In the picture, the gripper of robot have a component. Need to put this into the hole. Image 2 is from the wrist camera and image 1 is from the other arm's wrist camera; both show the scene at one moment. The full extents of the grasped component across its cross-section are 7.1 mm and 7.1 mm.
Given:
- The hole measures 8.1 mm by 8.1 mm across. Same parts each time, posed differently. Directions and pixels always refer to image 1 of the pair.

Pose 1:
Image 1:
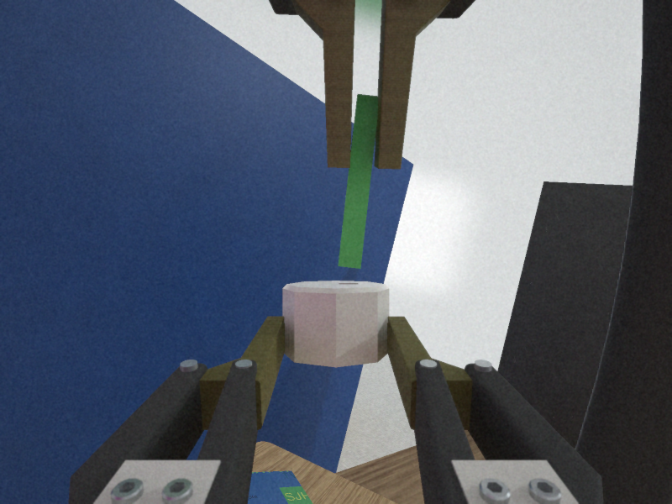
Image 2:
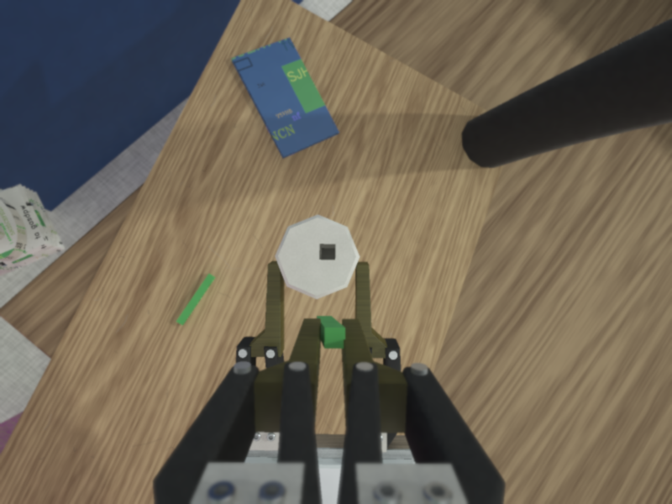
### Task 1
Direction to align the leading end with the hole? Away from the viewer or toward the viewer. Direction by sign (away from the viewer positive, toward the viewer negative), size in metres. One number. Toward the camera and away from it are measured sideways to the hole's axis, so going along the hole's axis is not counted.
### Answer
0.0348
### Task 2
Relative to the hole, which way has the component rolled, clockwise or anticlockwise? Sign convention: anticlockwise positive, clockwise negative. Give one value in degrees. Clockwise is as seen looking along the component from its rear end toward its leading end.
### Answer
0
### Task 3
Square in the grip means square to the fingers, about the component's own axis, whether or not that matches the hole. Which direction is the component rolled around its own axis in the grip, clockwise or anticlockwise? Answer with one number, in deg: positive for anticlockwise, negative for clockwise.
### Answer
0
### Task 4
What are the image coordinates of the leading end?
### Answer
[349, 267]
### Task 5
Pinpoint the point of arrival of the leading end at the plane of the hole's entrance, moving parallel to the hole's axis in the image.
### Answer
[349, 292]
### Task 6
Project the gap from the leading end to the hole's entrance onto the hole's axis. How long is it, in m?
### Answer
0.0080 m

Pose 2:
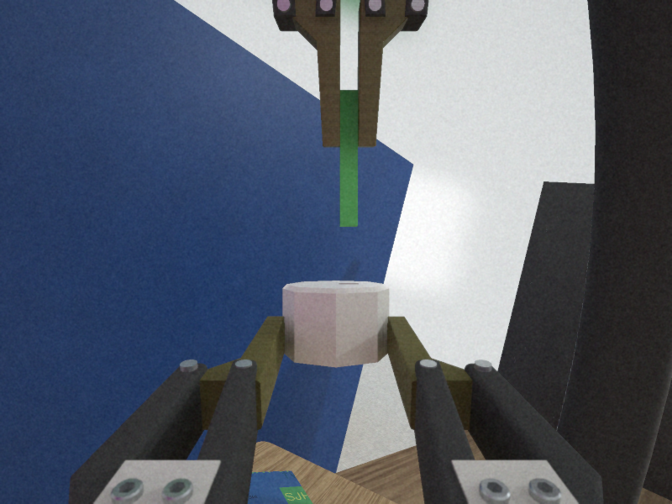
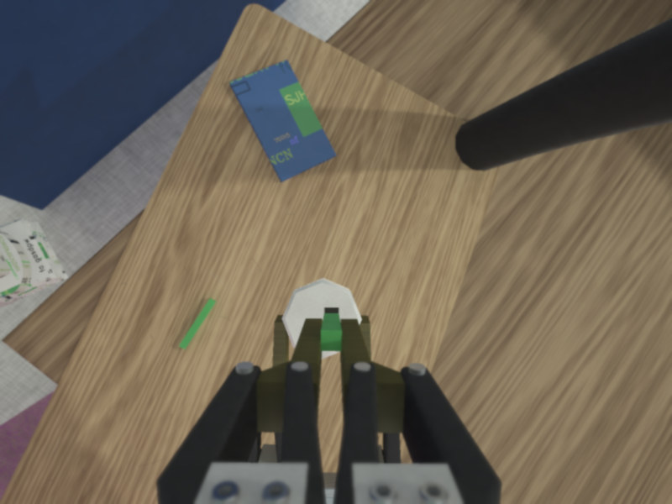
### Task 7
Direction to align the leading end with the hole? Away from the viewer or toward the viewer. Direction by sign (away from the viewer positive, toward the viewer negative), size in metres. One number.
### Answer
0.0000
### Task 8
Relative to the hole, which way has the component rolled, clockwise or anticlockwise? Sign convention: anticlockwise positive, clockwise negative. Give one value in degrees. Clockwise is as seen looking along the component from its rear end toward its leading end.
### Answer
0
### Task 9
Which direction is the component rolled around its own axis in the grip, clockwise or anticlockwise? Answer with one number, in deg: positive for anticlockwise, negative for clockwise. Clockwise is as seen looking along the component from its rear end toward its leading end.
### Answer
0
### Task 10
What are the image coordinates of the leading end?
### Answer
[348, 226]
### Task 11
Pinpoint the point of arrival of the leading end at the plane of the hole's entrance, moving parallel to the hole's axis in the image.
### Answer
[348, 283]
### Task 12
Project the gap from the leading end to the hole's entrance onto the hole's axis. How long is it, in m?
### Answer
0.0234 m

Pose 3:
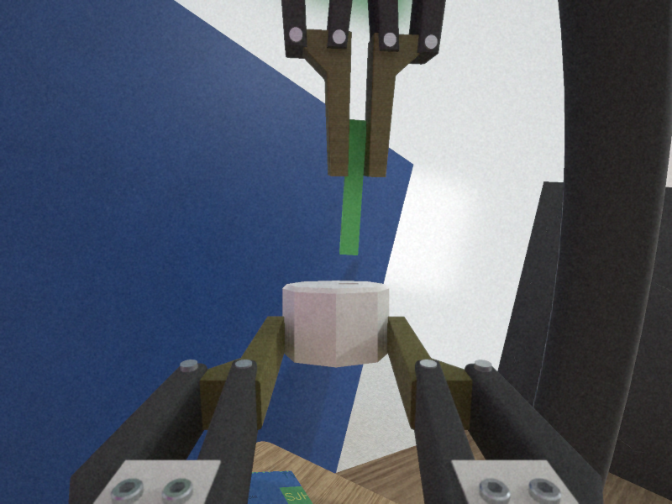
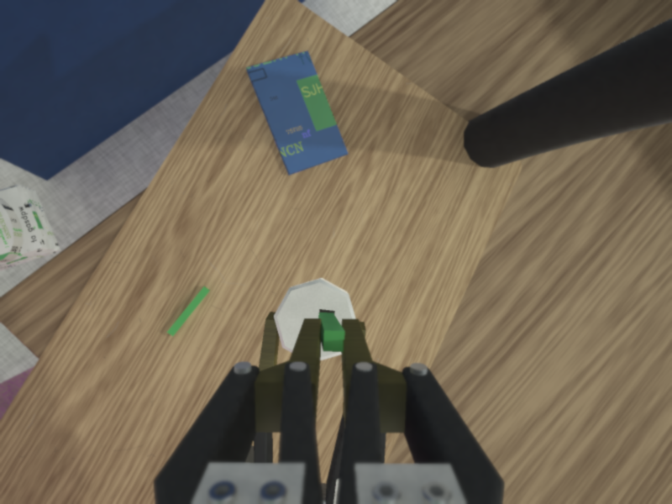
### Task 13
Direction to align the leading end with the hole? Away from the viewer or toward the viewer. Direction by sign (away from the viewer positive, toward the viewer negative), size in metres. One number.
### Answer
-0.0003
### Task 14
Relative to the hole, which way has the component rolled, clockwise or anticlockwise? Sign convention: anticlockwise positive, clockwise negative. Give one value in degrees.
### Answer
3
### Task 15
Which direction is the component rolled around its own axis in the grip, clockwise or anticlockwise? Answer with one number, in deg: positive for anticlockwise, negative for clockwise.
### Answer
-2
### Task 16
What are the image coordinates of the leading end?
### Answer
[348, 254]
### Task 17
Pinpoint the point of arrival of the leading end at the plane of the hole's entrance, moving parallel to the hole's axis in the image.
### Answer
[348, 283]
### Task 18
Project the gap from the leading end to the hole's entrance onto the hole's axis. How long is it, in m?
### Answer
0.0117 m
